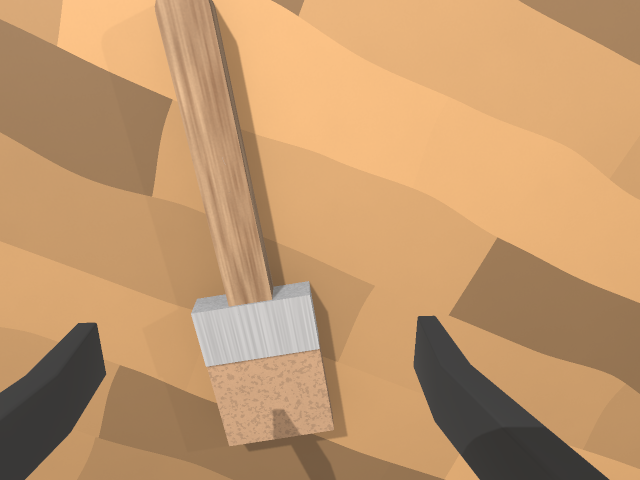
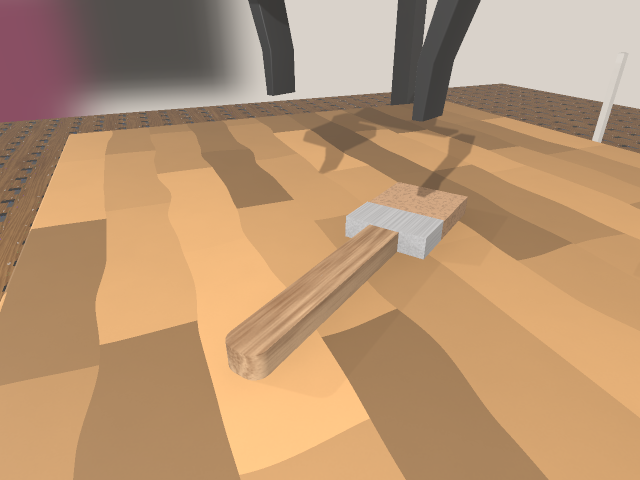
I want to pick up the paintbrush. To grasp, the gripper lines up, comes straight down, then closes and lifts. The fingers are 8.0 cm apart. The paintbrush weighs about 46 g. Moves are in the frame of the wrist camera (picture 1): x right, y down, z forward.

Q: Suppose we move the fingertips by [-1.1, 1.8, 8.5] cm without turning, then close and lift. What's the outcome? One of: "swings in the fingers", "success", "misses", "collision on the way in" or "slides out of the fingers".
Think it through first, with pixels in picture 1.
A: Open fingertips: [165, 347] and [351, 343]
Their height above the table: 0.8 cm
Way in: clear.
The fingers overlap it by 0.5 cm from their tips.
Width at the pads: 5.1 cm
Once gripped, the pads press on it about 10° from head-on.
Weight: about 46 g
Center of mass: [250, 292], 2.6 cm horizontally from the middle of where it's gripped
The pads can hold that.
Answer: success

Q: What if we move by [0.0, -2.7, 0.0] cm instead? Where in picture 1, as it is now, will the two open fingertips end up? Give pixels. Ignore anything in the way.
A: [101, 242] and [415, 238]

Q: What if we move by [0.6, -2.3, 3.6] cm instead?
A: [171, 255] and [412, 252]

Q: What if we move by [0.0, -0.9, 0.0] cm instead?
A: [101, 315] and [415, 308]
